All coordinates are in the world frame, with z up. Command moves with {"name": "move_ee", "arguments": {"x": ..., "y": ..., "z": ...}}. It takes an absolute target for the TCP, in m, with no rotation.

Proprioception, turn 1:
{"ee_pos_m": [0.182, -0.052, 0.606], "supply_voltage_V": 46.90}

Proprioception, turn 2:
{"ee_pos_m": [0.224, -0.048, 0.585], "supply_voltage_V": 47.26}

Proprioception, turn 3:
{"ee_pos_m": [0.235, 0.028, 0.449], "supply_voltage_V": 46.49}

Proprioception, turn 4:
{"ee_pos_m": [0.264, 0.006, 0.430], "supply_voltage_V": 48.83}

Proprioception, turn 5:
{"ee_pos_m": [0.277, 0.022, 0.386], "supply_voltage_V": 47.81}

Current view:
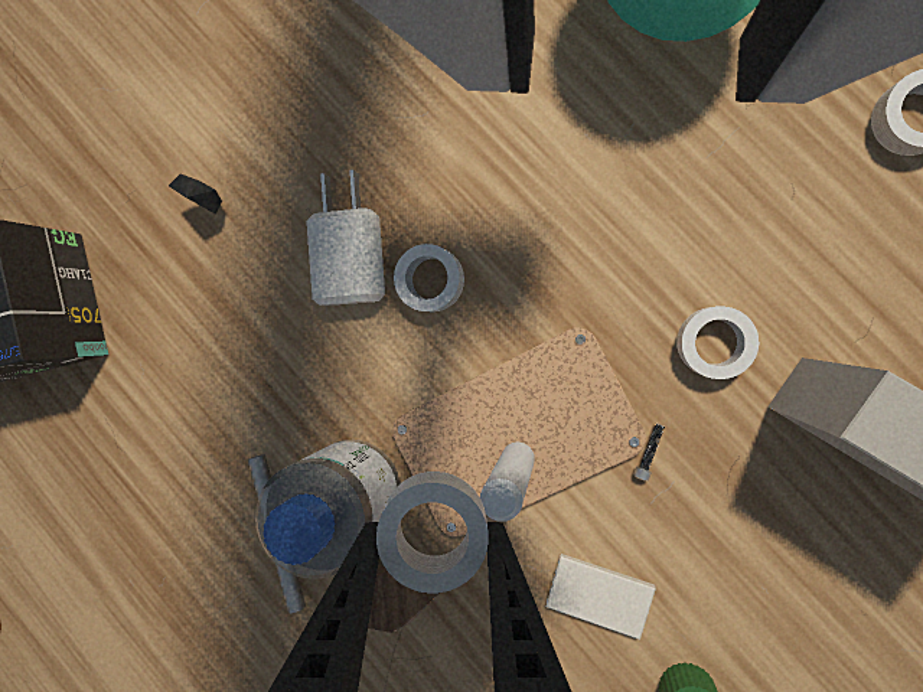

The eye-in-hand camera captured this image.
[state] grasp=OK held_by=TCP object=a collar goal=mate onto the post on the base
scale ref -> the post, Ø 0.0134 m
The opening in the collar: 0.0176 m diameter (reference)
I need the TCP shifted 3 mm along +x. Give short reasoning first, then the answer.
Now at [0.277, 0.022, 0.386]
Move by [0.003, 0.000, 0.000]
x: 0.277 + 0.003 = 0.280
y: 0.022 + 0.000 = 0.022
z: 0.386 + 0.000 = 0.386
Answer: {"name": "move_ee", "arguments": {"x": 0.280, "y": 0.022, "z": 0.386}}
